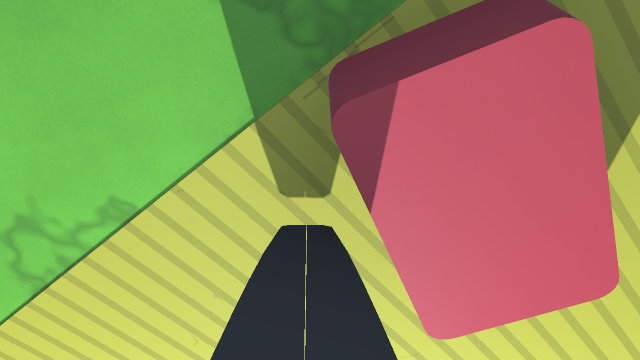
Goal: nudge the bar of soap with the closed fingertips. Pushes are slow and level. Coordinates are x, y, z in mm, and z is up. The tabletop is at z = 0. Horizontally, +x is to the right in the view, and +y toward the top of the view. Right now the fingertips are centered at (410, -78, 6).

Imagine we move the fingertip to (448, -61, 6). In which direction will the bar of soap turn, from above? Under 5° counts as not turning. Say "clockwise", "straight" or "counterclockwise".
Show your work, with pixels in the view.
The push goes from (306, 229) to (433, 183).
In the view, it goes mostly right.
The center of mass is at (477, 185). Projected to the push's height, it's at (470, 171).
The push's line passes through the center of mass.
Pushing right, through the center of mass, slides it with almost no turn.
Answer: straight

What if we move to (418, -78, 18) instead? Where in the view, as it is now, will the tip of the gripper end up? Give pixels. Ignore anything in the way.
(334, 255)
